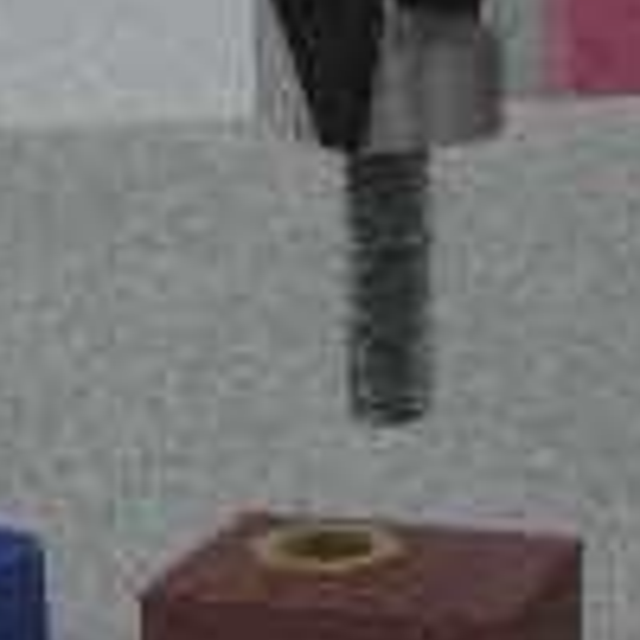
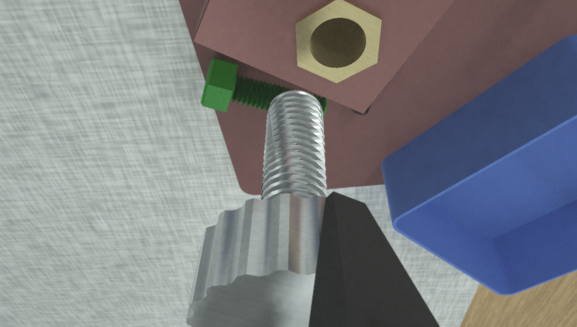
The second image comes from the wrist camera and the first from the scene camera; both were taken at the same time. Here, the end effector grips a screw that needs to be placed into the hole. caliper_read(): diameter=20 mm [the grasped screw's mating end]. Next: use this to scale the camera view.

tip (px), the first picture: (389, 415)
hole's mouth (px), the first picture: (326, 546)
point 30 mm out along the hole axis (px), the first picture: (321, 408)
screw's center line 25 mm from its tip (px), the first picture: (388, 301)
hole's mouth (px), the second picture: (337, 43)
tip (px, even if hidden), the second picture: (295, 111)
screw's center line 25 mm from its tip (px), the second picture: (294, 159)
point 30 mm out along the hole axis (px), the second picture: (343, 92)
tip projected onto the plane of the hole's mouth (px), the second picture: (295, 72)
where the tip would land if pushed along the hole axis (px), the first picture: (393, 524)
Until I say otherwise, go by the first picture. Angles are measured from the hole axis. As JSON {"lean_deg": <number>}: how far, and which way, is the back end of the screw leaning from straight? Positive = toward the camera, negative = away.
{"lean_deg": 2}
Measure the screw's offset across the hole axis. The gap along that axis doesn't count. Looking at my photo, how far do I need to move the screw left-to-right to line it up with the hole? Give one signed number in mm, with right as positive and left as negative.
-14.2 mm
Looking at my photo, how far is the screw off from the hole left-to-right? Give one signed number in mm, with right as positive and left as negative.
+14.2 mm
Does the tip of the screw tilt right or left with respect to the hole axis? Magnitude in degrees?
left, 1°
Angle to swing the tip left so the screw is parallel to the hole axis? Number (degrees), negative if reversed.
-1
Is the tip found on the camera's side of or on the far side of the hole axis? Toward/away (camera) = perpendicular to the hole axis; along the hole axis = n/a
far side
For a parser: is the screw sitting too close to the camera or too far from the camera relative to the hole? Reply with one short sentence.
It is too far from the camera.
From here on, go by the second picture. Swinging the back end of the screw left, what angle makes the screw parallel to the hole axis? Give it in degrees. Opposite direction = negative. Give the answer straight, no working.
0
